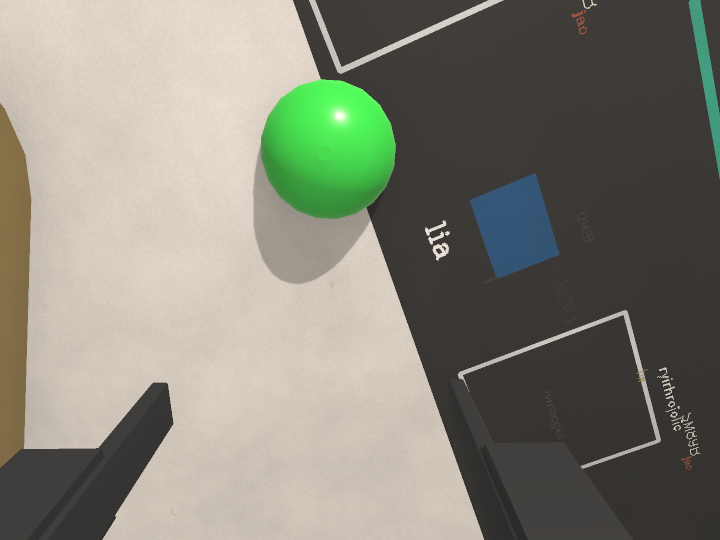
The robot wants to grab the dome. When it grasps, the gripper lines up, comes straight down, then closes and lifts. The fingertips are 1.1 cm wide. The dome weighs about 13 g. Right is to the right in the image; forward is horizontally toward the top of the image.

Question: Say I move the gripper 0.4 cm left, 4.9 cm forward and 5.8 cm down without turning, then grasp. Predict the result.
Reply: It's held firmly, and lifts cleanly.

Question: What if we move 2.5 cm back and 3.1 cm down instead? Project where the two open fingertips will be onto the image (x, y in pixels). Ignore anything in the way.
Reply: [221, 415] and [421, 412]

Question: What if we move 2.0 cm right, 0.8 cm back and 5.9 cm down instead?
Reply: [293, 327] and [465, 326]

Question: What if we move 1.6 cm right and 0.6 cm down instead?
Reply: [247, 387] and [505, 385]

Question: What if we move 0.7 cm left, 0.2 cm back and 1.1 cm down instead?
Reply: [163, 386] and [411, 383]

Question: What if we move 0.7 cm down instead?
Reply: [182, 387] and [440, 384]

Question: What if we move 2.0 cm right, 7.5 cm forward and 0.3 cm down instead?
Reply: [234, 42] and [567, 43]

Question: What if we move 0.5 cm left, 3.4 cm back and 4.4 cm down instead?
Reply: [220, 414] and [401, 412]

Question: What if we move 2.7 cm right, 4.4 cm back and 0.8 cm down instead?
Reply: [302, 524] and [530, 520]
